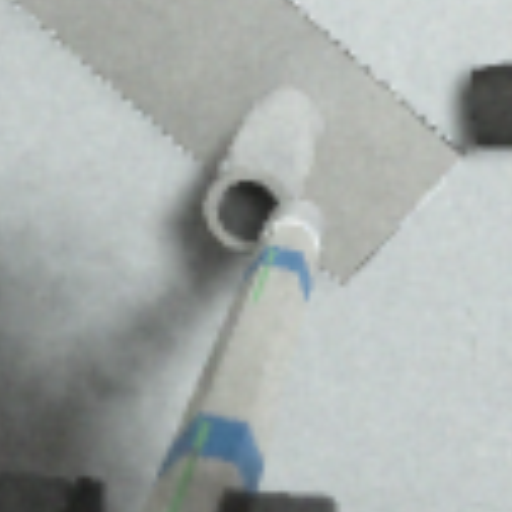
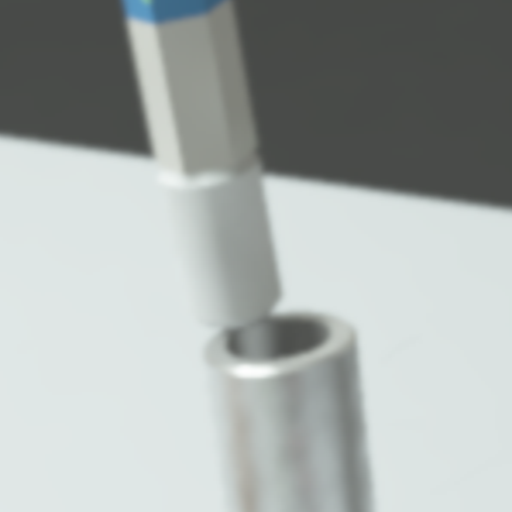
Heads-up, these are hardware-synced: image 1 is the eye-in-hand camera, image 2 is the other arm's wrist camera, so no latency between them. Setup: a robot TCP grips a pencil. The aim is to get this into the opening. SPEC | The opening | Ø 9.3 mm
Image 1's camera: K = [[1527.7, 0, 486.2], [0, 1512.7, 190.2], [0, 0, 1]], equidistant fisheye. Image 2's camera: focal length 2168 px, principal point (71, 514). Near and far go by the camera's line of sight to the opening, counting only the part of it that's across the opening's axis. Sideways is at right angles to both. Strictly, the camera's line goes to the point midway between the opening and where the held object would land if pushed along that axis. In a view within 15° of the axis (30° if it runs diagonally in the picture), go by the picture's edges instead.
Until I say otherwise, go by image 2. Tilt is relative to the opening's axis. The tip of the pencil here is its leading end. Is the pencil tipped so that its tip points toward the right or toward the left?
Its tip points toward the right.
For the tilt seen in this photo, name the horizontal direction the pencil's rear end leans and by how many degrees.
Left, 3°
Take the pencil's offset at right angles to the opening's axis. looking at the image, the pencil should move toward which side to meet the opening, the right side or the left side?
the right side
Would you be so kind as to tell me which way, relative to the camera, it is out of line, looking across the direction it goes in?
Away from the camera
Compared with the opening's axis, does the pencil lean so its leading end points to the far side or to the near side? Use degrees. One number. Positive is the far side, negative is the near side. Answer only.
2
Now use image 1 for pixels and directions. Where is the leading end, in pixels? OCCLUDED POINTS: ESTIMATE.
(297, 226)
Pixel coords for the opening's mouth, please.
(248, 211)
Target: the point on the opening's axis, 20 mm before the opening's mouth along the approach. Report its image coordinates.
(230, 251)
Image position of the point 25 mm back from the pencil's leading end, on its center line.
(281, 270)
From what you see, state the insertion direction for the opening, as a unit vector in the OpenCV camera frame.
[-0.03, -0.26, 0.96]
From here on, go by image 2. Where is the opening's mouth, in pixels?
(278, 339)
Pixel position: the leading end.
(236, 312)
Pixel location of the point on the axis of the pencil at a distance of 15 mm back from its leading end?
(206, 153)
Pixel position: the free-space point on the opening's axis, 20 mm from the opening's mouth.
(249, 113)
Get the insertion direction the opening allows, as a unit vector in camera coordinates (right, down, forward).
[0.16, 0.89, 0.43]
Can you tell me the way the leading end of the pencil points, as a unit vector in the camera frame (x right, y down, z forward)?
[0.21, 0.87, 0.46]
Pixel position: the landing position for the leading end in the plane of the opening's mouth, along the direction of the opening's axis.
(237, 316)
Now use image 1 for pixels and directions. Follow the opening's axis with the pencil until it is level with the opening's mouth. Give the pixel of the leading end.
(297, 225)
